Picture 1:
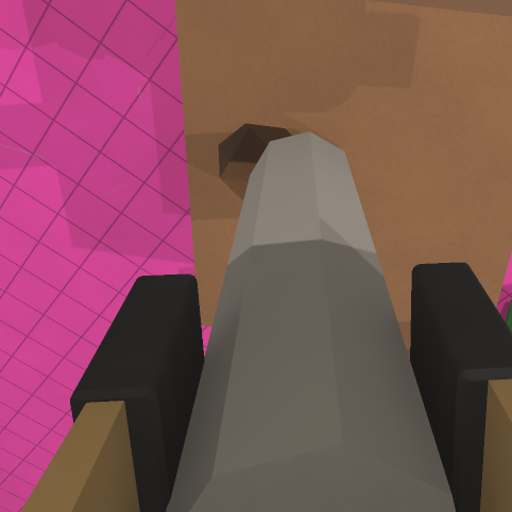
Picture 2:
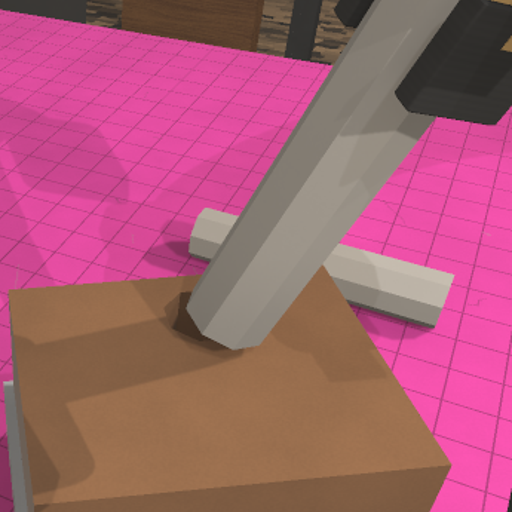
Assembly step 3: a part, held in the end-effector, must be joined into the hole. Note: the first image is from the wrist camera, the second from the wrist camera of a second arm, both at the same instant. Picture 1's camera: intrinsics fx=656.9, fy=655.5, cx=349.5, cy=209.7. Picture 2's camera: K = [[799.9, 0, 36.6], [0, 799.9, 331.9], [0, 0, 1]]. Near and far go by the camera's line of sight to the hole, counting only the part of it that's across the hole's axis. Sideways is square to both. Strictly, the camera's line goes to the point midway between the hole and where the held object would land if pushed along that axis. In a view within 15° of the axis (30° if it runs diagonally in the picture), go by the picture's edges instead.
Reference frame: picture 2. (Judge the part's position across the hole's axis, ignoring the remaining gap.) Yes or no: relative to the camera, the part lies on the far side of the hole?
No

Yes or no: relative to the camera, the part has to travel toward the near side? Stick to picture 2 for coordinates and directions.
No

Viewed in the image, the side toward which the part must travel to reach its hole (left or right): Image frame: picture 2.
Left

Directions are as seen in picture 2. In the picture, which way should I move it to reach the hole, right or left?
left

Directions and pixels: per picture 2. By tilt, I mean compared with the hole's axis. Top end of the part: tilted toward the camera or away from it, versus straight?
Toward

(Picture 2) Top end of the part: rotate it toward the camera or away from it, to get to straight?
Away

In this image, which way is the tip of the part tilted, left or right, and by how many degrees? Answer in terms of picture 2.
Left, 19 degrees
